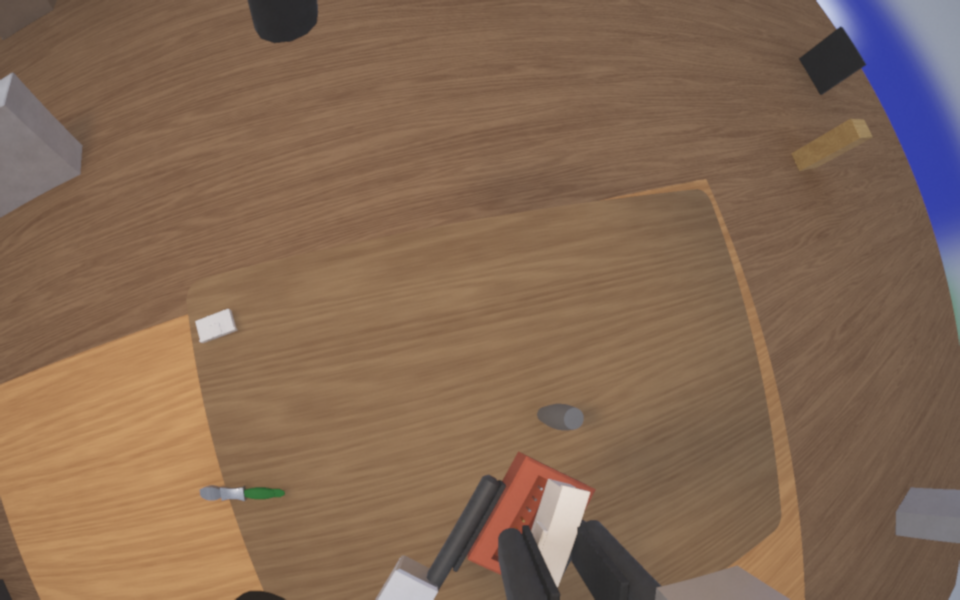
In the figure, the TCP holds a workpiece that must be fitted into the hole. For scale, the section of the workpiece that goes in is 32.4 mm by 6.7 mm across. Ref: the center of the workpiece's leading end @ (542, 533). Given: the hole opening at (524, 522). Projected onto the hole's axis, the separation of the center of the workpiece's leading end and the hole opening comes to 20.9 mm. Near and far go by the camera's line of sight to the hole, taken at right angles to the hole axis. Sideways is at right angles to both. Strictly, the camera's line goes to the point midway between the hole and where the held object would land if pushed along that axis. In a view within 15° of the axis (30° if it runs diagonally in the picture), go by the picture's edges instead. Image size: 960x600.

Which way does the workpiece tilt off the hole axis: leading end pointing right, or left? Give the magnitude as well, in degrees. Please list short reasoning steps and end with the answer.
Leading end at (542, 533)
10 mm back along its center line: (549, 543)
If it were straight, that would be at (549, 543)
The difference has a component of 0.0 px right
At about 3.8 px/mm, that's 0.0 / 3.8 = 0.0 mm
Its back end leans asin(0.0 / 10) = 0° that way
Answer: 0 degrees
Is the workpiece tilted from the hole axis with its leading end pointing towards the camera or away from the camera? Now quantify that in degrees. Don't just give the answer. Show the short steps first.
If it were straight, the workpiece would be seen about 19° from end-on
It's seen about 19° from end-on
Its back end leans 19 - 19 = 0°
Answer: 0 degrees
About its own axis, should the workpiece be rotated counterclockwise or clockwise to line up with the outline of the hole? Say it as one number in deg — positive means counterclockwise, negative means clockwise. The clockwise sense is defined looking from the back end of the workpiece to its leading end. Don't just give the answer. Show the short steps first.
Across its leading end, its midline runs from (524, 582) to (558, 481)
Matched to the hole, that would run from (514, 579) to (568, 484)
So it's rolled about 11° counterclockwise
Answer: -11
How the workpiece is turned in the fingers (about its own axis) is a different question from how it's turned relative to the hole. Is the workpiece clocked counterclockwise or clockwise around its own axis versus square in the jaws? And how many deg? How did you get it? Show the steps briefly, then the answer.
Across its leading end, its midline runs from (524, 582) to (558, 481)
Square in the fingers, that would run from (542, 583) to (540, 479)
So it's rolled about 19° clockwise
Answer: Clockwise, 19 degrees
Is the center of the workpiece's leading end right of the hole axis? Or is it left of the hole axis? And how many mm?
Right, 2.6 mm
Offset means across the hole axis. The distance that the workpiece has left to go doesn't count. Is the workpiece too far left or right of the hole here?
right
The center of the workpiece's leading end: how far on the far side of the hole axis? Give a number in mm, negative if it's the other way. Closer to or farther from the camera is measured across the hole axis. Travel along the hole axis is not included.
-0.3
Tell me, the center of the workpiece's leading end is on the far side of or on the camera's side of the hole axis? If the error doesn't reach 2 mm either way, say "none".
none
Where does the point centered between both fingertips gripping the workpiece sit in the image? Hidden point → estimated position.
(550, 543)
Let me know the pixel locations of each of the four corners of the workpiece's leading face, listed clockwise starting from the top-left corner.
(547, 478), (569, 484), (535, 585), (513, 580)
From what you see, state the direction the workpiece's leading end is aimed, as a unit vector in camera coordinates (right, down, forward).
[-0.05, 0.26, 0.96]
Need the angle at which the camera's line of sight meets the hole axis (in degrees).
17 degrees
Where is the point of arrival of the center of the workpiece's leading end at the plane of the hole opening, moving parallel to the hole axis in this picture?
(530, 517)
